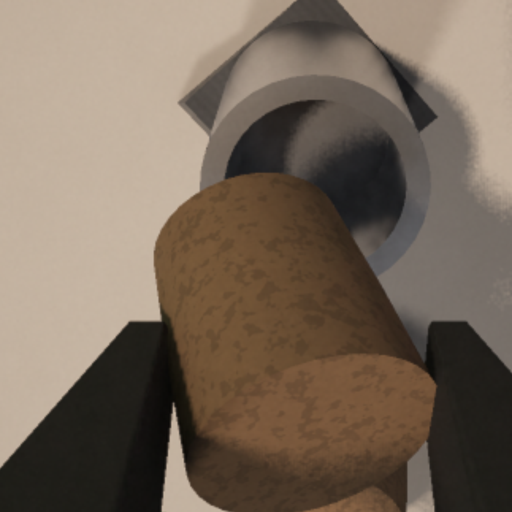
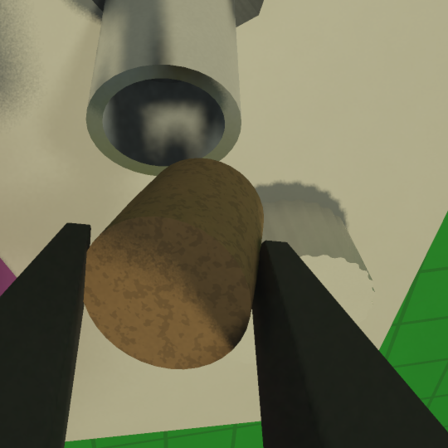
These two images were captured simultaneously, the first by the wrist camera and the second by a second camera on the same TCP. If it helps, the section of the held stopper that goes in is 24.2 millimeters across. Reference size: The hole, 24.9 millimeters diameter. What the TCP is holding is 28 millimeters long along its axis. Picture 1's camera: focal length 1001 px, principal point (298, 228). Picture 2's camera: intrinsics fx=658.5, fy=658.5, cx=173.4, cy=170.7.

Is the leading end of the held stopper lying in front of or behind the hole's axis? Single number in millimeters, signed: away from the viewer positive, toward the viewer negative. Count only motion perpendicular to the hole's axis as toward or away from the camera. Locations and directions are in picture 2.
1.2
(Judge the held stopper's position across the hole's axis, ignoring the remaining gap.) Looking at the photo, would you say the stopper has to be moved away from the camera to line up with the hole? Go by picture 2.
No
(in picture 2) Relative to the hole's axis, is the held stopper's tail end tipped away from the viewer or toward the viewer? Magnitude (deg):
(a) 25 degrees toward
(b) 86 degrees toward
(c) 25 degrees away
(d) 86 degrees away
a
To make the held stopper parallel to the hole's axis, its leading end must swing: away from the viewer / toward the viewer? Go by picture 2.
toward
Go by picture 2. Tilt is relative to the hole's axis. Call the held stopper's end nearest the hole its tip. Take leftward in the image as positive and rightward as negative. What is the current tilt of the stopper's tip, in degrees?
-14°
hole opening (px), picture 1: (315, 188)
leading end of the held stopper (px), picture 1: (247, 245)
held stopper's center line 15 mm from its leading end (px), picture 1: (281, 343)
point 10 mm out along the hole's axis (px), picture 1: (316, 214)
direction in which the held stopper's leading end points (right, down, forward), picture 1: [-0.28, -0.68, 0.68]
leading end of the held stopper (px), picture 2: (203, 214)
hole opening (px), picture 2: (163, 125)
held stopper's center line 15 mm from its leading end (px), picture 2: (183, 254)
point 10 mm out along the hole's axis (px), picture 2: (161, 161)
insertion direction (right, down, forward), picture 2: [0.03, -0.75, 0.67]
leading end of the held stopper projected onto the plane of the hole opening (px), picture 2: (203, 130)
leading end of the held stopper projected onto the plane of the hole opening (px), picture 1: (255, 186)
